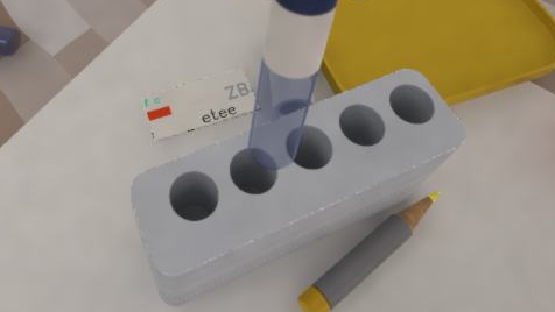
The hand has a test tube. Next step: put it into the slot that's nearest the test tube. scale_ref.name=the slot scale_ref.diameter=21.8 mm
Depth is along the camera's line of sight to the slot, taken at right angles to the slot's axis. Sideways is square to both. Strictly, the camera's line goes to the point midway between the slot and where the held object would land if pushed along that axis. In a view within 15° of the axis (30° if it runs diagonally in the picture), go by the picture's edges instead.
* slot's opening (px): (253, 170)
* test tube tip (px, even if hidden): (271, 149)
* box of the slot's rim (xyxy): [229, 147, 277, 194]
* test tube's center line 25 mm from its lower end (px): (280, 110)
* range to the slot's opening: 24.9 cm
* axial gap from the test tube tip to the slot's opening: 31 mm
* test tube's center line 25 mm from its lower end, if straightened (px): (280, 122)
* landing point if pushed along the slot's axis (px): (262, 176)
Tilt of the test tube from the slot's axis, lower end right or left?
right
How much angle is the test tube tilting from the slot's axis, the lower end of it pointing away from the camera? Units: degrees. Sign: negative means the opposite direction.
-11
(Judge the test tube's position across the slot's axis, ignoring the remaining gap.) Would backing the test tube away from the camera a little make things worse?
No
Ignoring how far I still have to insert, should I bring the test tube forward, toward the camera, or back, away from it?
I should bring it back.
